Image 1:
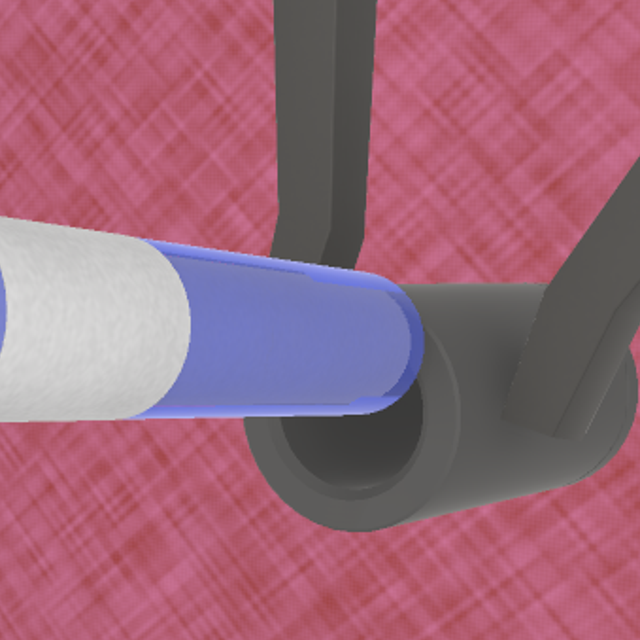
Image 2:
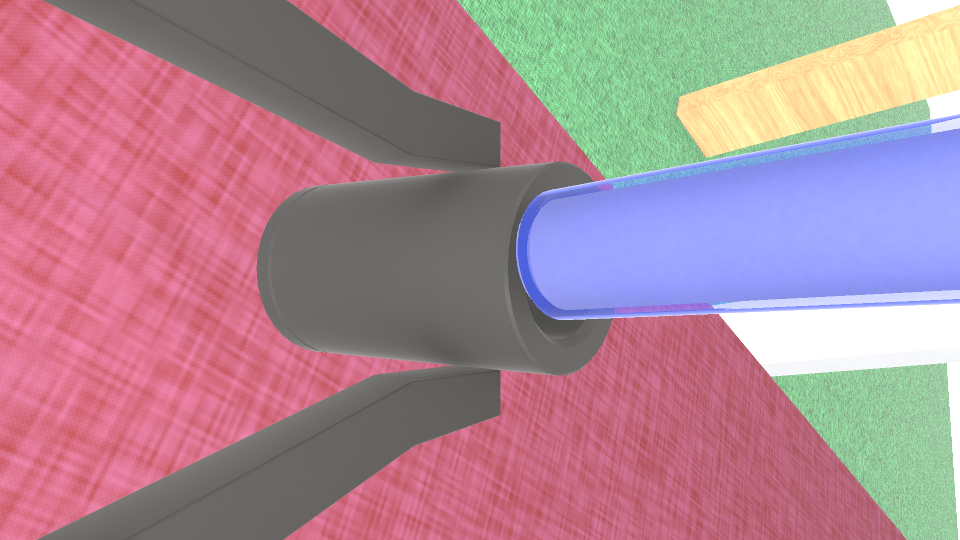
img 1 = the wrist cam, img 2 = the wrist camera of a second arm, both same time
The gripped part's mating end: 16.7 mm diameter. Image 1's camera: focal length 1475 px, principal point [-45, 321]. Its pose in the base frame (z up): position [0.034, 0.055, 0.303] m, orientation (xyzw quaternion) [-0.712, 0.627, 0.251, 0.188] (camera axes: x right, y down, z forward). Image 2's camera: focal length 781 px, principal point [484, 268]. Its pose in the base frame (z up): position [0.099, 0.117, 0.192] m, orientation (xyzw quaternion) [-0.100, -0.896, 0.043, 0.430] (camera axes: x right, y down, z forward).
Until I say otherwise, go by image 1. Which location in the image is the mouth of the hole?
[343, 408]
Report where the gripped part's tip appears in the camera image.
[358, 343]
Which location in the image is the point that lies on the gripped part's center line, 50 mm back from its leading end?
[120, 327]
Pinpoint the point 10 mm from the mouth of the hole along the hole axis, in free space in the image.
[297, 414]
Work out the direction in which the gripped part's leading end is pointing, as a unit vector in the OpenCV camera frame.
[0.64, 0.04, 0.76]
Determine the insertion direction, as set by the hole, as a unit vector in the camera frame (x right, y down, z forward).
[0.72, -0.02, 0.70]
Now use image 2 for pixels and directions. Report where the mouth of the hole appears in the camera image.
[569, 268]
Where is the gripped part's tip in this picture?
[554, 255]
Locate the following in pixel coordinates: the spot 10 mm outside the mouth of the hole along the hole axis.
[634, 268]
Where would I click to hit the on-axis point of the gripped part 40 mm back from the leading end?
[890, 217]
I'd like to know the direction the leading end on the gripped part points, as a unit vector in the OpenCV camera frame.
[-0.73, 0.08, 0.68]
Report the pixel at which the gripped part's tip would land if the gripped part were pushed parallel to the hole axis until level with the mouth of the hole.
[533, 255]
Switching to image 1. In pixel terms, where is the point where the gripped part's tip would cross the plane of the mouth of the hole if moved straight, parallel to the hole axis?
[373, 342]
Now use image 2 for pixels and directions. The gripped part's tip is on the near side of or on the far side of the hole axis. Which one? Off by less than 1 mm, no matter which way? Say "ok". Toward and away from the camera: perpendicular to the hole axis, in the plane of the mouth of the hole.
near side
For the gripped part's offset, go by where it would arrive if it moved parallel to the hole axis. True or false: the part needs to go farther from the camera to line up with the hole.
True
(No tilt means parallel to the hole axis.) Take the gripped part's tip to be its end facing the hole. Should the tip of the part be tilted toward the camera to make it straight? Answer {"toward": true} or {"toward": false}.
{"toward": true}
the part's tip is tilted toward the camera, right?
no
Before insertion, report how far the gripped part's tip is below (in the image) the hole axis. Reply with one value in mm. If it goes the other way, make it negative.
-2
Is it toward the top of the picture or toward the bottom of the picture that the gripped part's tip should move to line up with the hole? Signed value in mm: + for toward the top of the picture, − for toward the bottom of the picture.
-2
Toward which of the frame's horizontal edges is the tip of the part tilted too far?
Toward the bottom edge
